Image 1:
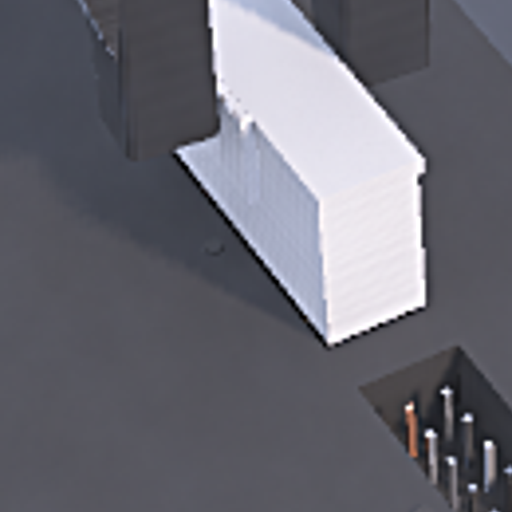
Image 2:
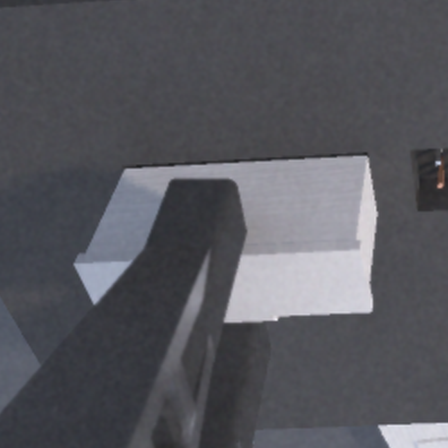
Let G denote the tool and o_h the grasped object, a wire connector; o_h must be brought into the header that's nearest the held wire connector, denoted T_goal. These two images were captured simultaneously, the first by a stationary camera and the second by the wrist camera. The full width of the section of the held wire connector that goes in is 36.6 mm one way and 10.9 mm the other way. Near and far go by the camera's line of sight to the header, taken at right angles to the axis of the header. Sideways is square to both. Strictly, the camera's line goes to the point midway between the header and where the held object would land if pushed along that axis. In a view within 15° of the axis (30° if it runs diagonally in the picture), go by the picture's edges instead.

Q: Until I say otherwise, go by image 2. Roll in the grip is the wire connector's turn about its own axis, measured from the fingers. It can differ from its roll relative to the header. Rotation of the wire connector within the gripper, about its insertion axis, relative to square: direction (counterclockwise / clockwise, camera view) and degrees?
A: counterclockwise, 4°
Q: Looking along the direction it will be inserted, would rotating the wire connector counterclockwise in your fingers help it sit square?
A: No
